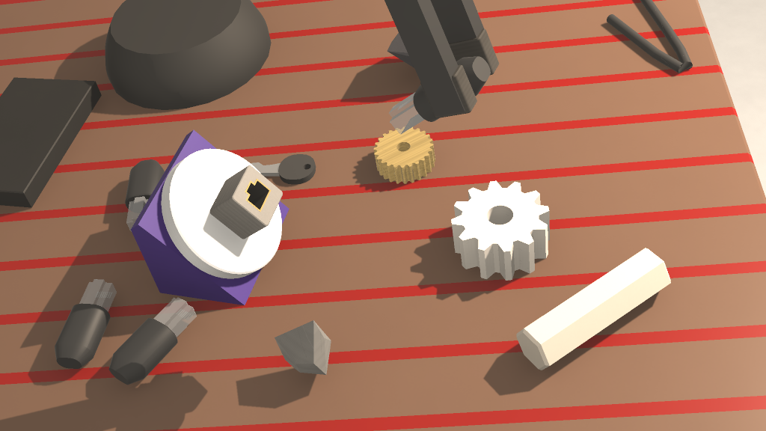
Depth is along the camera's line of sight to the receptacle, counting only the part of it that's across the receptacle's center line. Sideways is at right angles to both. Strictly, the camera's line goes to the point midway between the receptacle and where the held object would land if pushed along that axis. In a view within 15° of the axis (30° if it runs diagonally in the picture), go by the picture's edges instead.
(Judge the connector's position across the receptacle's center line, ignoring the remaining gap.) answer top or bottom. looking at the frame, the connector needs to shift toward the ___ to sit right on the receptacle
top
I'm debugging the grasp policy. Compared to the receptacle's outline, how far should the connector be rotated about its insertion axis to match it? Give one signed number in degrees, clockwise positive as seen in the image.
-9°
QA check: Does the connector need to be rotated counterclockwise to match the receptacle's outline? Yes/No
Yes
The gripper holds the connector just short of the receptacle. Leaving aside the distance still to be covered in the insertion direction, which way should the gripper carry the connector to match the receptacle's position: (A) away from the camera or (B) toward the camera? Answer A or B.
B
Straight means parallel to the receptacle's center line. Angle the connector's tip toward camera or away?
away
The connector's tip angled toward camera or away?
toward
